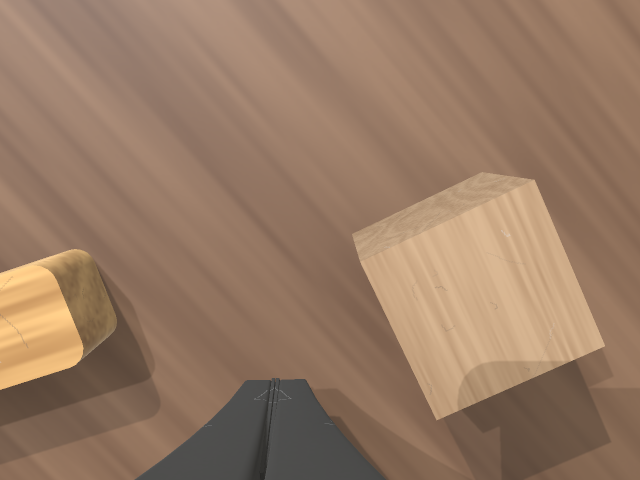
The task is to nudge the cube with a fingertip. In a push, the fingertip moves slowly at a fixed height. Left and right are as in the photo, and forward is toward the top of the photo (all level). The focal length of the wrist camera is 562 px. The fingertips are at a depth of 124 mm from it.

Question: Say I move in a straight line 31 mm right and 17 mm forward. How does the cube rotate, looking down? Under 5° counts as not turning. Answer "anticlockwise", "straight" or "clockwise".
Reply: anticlockwise

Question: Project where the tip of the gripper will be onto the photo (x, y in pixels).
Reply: [421, 327]

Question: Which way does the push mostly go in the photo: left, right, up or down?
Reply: right

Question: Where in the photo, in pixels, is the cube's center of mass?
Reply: [461, 282]
